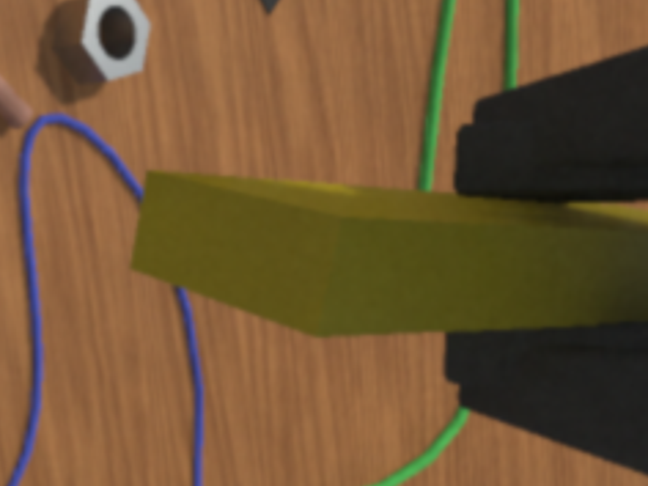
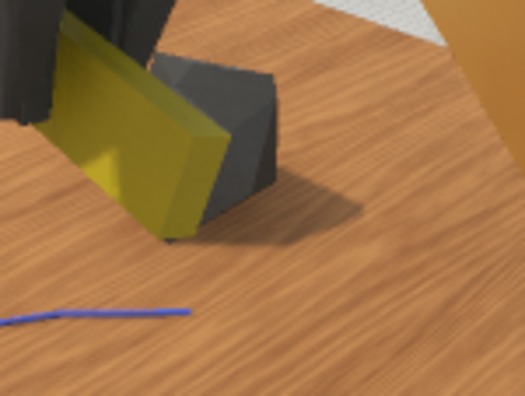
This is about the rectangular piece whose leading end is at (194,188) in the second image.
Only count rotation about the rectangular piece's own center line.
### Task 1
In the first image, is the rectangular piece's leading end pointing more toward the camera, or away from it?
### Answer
Toward
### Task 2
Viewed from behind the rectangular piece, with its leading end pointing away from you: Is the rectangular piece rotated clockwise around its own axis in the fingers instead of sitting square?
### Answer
No
